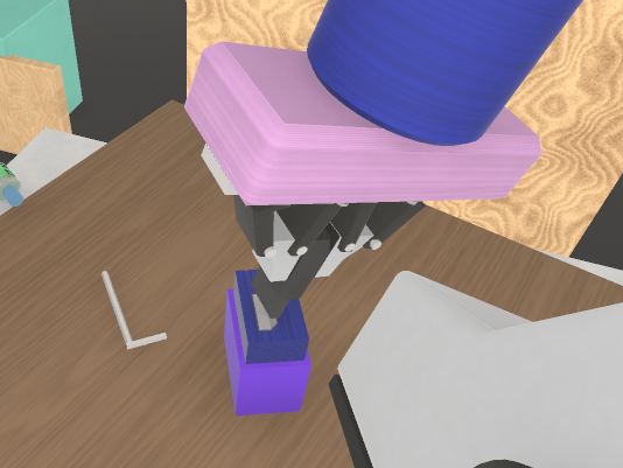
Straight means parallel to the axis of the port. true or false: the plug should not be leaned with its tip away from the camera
false
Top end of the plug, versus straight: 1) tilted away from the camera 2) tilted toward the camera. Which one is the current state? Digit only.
1
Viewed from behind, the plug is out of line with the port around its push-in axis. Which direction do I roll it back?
Clockwise
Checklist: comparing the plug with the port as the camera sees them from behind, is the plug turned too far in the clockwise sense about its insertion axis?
No
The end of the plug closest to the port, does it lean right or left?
It leans left.
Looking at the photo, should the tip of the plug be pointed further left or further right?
It should be pointed further right.
